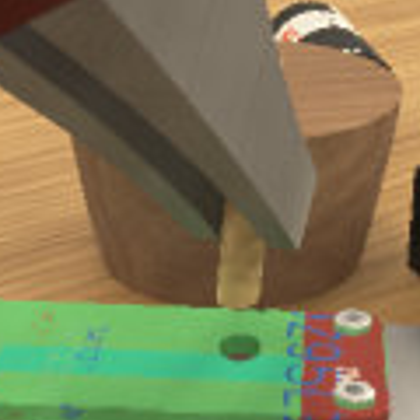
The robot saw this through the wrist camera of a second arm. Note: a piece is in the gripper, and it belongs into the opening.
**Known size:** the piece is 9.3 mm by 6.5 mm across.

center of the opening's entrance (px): [240, 347]
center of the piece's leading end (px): [238, 296]
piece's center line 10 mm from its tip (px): [243, 240]
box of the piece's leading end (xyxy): [216, 283, 259, 309]
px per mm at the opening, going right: 6.1
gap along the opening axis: 9 mm
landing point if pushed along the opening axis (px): [237, 348]
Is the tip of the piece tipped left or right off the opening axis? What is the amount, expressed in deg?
4° left
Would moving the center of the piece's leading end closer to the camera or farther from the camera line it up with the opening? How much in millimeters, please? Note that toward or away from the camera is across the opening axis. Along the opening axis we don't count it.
0 mm
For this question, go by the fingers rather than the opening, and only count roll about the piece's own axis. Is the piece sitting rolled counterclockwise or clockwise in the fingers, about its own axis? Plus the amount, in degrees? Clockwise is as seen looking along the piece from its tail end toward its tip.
Unclear from this view: probably between 17° clockwise and 12° counterclockwise. A closer look or another angle would help.
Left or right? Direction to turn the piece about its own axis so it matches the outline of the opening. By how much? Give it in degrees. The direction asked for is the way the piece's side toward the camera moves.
Hard to tell from this view: probably between 0° and 29° right. I'd look again from closer, or from another side.
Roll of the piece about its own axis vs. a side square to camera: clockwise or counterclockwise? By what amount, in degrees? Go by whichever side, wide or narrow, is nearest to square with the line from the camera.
Hard to tell from this view: somewhere between 23° clockwise and 6° counterclockwise. I'd look again from closer, or from another side.
